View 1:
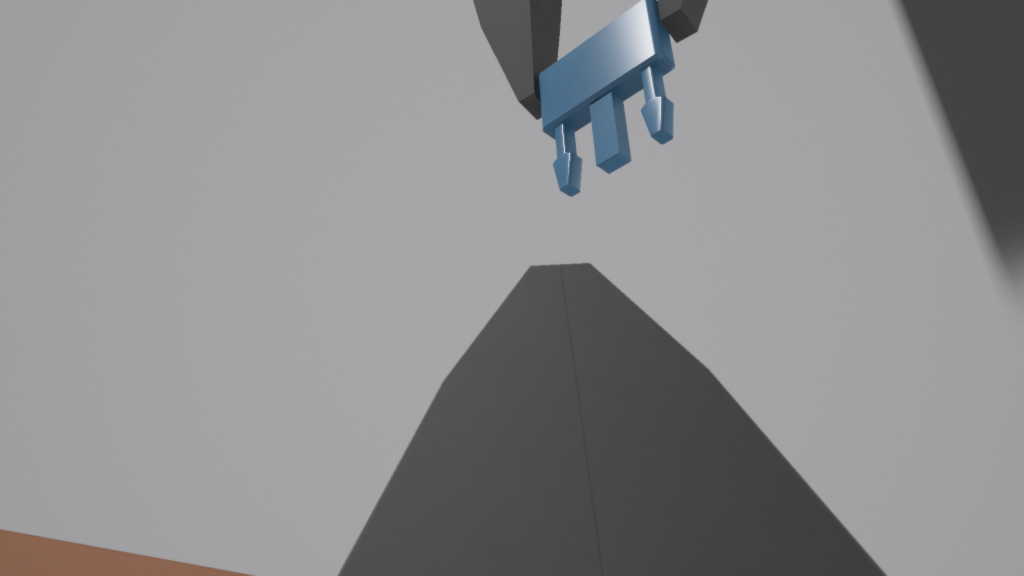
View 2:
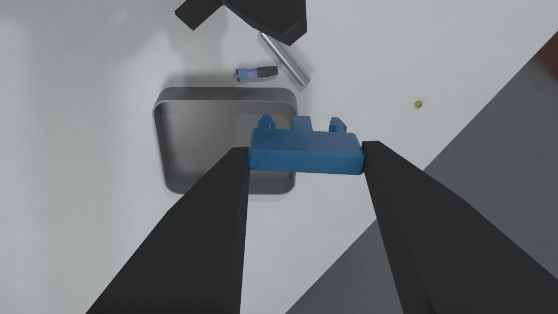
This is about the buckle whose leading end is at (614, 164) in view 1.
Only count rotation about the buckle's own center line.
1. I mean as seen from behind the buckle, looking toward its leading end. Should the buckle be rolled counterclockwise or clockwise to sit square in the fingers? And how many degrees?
Counterclockwise, 6°
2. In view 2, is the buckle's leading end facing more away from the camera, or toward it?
Away
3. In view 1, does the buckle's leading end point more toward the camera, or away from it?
Toward
